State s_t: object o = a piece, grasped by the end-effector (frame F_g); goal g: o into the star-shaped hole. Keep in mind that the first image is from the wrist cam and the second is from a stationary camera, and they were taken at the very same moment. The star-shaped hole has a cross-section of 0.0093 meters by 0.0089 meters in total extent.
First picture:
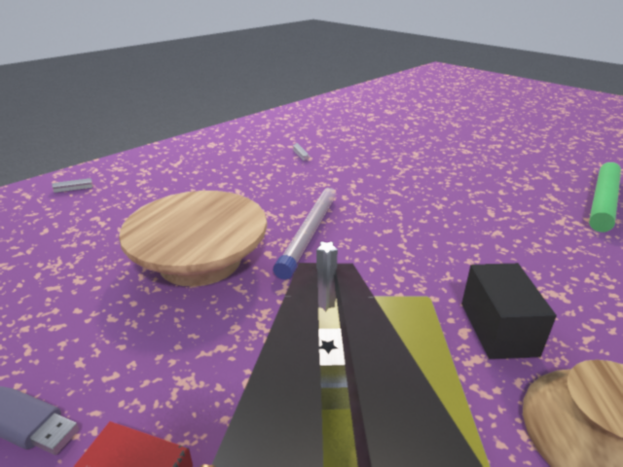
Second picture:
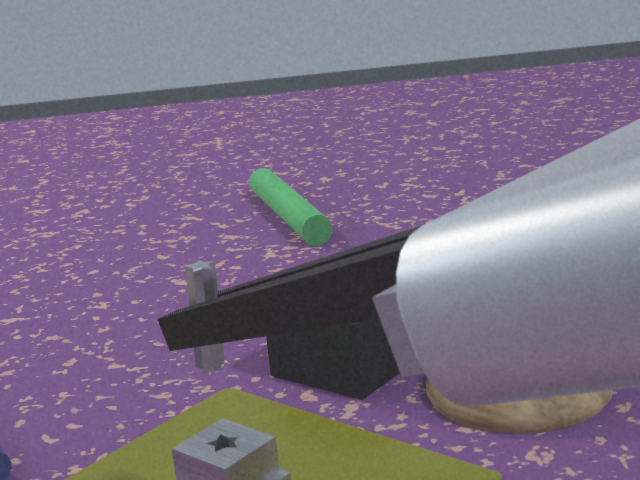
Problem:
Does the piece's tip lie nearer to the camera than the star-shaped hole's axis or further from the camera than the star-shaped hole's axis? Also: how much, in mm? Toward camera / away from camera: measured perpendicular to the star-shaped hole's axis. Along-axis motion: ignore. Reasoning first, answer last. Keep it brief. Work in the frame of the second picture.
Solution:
The second picture: tip at [211, 368], star-shaped hole at [223, 442]
The first picture: tip at [325, 306], star-shaped hole at [327, 346]
Let g be the gap along the axis, d the offset away from the second picture's camera, and s the offset to the right in the second picture
s ≈ -0.7 mm
In the second picture it looks 18.9 mm out along the axis: 0.88 g + 0.48 d = 18.9
In the first picture it looks -1.4 mm across the axis (right is positive): 0.62 d + 0.79 s = -1.4
Solving: g = 22.2 mm, d = -1.4 mm
=> 1.4 mm nearer
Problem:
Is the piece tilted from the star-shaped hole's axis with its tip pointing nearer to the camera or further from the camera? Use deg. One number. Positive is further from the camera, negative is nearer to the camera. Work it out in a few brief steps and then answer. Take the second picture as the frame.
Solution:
If it were straight, the piece would be seen about 65° from end-on
It's seen about 63° from end-on
Its tail end leans 65 - 63 = 2° nearer to the camera, so its tip points further from the camera
=> +2
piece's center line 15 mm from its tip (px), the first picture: [326, 276]
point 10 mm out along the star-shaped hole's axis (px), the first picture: [328, 328]
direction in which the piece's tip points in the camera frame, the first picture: [0.00, 0.82, 0.57]
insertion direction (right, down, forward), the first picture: [0.00, 0.85, 0.53]
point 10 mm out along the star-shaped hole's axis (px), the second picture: [219, 408]
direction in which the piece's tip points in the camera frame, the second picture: [0.05, 0.93, 0.35]
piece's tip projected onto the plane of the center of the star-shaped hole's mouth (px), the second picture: [221, 445]
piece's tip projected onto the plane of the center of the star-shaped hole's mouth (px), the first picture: [324, 347]
